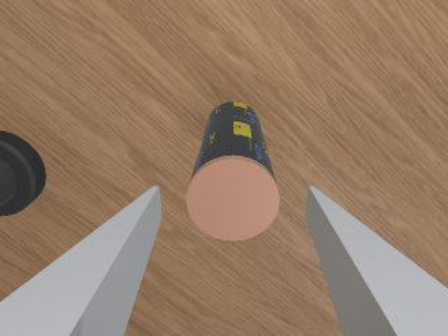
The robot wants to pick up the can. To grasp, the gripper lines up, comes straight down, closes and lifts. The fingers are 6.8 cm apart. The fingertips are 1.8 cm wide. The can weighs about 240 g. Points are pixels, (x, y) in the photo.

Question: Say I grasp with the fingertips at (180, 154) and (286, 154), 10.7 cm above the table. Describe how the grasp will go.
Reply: It's held firmly, and lifts cleanly.
